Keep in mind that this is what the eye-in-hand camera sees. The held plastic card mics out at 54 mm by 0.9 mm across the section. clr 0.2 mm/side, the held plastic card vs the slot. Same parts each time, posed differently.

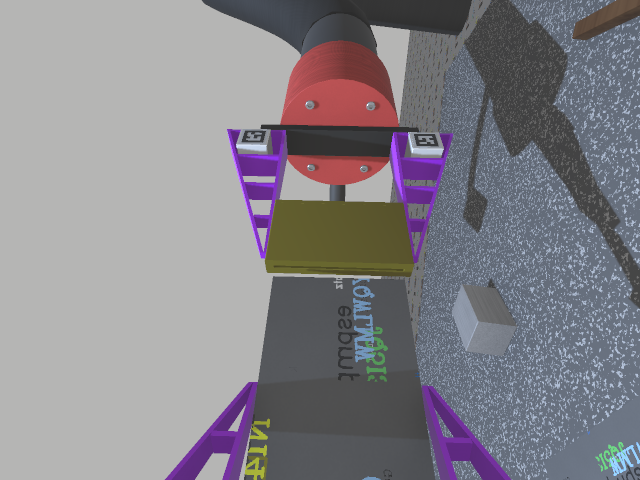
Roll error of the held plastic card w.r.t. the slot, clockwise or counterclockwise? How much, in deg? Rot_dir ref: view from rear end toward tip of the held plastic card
0 degrees
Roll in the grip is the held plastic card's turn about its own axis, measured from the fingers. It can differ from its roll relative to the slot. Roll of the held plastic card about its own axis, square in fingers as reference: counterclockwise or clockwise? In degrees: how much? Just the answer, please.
clockwise, 2 degrees
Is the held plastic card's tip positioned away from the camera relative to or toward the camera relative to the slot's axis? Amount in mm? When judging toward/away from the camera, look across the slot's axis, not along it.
0.0 mm
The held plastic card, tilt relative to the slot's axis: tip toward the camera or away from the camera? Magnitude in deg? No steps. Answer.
0 degrees
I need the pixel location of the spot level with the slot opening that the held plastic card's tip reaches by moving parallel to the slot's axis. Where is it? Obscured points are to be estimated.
(338, 268)
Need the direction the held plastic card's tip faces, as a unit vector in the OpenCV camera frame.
[0.03, -0.74, 0.67]
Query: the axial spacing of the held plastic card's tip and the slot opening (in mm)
5.0 mm

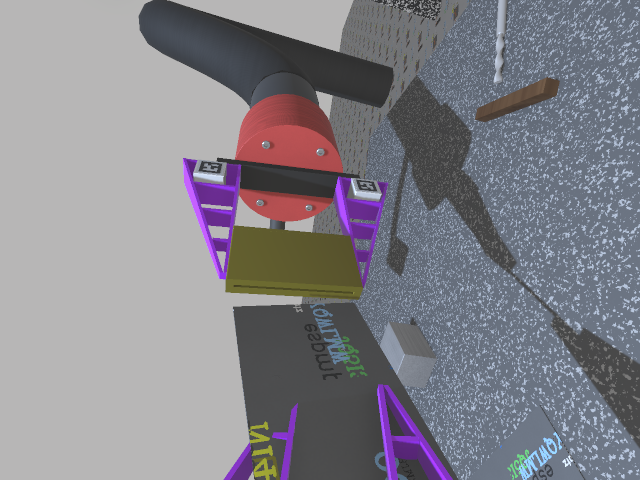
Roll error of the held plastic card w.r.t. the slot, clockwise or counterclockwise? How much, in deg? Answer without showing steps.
clockwise, 1 degree
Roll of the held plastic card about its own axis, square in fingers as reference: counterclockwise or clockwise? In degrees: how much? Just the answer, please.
clockwise, 11 degrees
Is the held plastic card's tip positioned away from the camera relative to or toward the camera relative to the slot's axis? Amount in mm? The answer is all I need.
0.0 mm
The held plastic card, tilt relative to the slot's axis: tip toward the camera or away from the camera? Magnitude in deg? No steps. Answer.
away, 11 degrees
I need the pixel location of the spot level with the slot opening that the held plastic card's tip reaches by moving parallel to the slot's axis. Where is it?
(295, 289)
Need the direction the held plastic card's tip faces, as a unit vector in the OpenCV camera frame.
[-0.28, -0.46, 0.85]
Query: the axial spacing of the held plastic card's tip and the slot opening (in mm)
8.8 mm

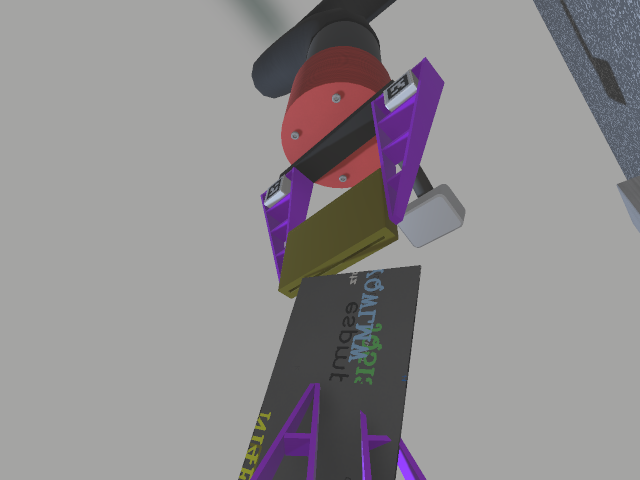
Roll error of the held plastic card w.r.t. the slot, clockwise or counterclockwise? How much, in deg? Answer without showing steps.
clockwise, 12 degrees
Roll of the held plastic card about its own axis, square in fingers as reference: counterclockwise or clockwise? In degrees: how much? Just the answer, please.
counterclockwise, 32 degrees
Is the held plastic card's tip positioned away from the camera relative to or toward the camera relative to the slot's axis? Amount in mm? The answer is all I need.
toward, 5.5 mm
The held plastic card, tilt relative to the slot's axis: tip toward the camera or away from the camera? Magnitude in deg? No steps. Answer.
toward, 10 degrees
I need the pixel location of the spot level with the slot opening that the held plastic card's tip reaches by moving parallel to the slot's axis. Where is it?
(355, 259)
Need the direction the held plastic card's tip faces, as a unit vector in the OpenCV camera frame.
[0.25, -0.81, 0.54]
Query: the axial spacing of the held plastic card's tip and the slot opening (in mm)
7.0 mm

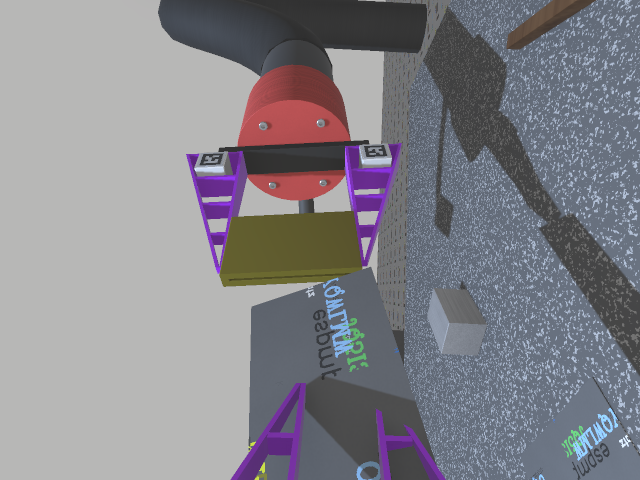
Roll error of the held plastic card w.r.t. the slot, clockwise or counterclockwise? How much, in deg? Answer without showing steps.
counterclockwise, 17 degrees
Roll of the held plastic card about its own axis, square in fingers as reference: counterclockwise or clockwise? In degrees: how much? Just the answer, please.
counterclockwise, 17 degrees
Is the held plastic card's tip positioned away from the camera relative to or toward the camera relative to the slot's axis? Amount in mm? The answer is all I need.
toward, 1.7 mm
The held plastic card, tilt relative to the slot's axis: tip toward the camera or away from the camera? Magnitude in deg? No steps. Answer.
away, 4 degrees
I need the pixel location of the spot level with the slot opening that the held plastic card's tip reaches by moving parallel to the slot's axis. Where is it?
(309, 274)
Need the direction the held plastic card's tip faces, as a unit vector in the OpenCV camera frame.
[-0.13, -0.64, 0.76]
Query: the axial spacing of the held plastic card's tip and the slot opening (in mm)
6.9 mm

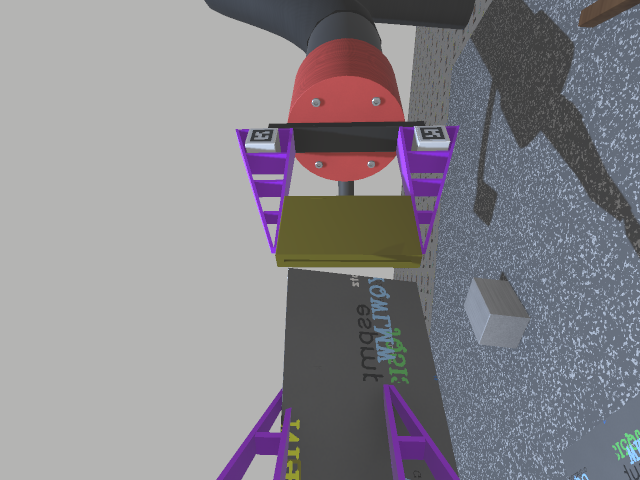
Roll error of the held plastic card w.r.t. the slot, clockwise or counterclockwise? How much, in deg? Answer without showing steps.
clockwise, 15 degrees
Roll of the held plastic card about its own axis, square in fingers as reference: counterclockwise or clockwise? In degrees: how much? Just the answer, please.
clockwise, 15 degrees
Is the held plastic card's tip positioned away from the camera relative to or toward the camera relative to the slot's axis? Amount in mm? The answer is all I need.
toward, 2.2 mm
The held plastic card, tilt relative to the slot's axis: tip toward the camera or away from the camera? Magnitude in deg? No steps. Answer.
toward, 3 degrees
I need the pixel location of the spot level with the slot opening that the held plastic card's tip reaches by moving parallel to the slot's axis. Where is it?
(353, 257)
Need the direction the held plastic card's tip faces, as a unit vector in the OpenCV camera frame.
[-0.02, -0.77, 0.64]
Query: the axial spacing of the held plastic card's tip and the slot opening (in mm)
9.3 mm

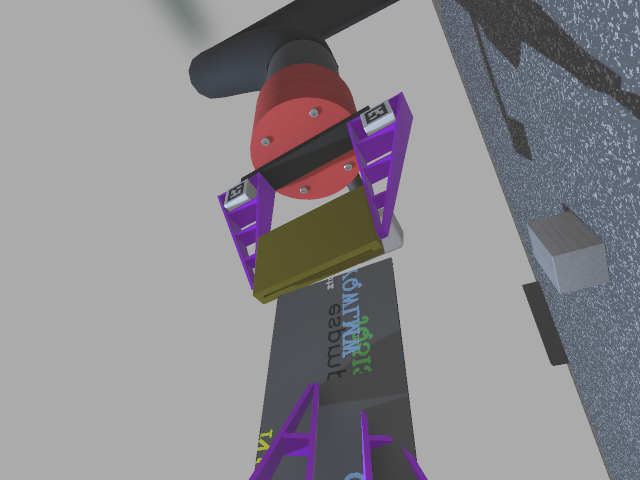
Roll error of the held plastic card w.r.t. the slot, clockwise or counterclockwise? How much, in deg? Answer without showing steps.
counterclockwise, 2 degrees
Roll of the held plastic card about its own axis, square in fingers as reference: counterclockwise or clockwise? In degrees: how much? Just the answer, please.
counterclockwise, 30 degrees
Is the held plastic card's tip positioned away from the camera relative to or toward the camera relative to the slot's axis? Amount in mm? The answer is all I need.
toward, 4.1 mm
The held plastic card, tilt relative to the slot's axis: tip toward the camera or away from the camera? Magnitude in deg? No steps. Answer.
toward, 3 degrees
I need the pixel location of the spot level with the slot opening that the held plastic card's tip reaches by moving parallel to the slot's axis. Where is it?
(329, 267)
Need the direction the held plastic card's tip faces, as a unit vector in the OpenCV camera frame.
[0.04, -0.74, 0.67]
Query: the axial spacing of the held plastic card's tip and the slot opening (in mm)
6.0 mm

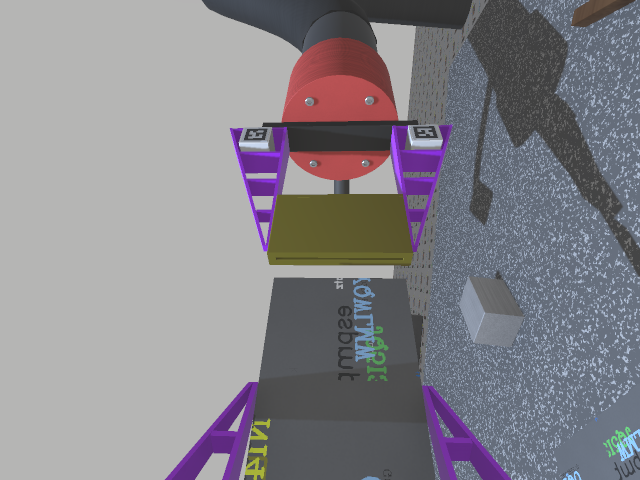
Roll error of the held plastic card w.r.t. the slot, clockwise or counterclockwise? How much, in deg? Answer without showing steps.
0 degrees
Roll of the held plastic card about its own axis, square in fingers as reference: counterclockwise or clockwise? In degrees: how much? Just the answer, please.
0 degrees
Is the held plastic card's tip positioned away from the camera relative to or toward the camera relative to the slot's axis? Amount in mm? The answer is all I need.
0.0 mm
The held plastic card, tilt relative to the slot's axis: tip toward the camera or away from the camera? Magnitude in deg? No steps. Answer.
0 degrees
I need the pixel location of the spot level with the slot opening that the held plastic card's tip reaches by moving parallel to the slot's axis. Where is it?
(339, 259)
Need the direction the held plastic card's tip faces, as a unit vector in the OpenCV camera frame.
[0.04, -0.74, 0.67]
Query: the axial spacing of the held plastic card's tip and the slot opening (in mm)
10.2 mm
